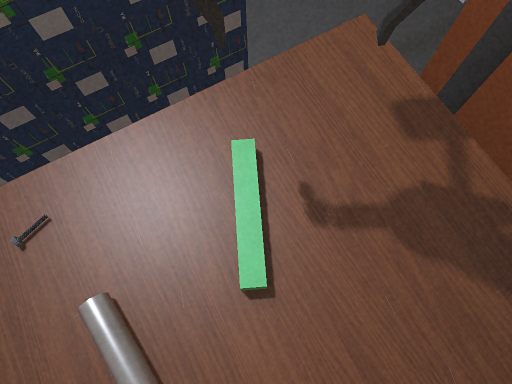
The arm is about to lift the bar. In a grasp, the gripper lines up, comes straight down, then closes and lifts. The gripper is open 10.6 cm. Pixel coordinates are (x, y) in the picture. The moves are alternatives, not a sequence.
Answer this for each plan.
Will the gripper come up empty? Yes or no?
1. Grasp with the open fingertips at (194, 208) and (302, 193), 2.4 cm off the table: Yes
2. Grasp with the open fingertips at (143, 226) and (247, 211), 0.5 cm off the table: Yes
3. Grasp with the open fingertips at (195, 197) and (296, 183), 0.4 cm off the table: No
